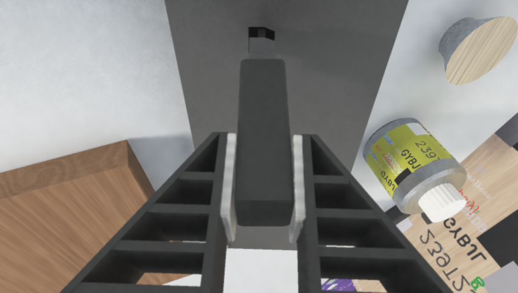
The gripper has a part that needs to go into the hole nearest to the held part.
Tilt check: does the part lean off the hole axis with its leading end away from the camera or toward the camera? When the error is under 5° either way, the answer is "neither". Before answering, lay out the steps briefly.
Leading end at [262, 48]
50 mm back along its center line: [264, 207]
If it were straight, that would be at [255, 186]
The difference has a component of 23.4 px away from the camera
At about 2.87 px/mm, that's 23.4 / 2.87 = 8.2 mm
Its tail end leans asin(8.2 / 50) = 9° that way, so its leading end points toward the camera
Answer: toward

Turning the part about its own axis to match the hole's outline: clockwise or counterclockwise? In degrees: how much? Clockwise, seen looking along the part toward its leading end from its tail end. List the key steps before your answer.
Across its leading end, its midline runs from [249, 48] to [274, 48]
Matched to the hole, that would run from [249, 48] to [274, 48]
So it's rolled about 0°
Answer: 0°

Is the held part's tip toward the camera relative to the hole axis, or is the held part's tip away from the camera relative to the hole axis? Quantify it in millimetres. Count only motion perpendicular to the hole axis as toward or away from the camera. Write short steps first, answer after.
Leading end at [262, 48], hole at [261, 40]
Gap along the axis ≈ 5.9 mm
Pushed straight in, it lands at [262, 38]
Its miss has a component of 2.2 px toward the camera
Scale that way ≈ 3.01 px/mm
Offset = 2.2 / 3.01 = 0.7 mm
Answer: toward, 0.7 mm

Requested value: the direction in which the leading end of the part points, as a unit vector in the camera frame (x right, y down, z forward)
[0.00, -0.83, 0.56]

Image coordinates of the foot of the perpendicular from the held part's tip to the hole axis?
[261, 50]
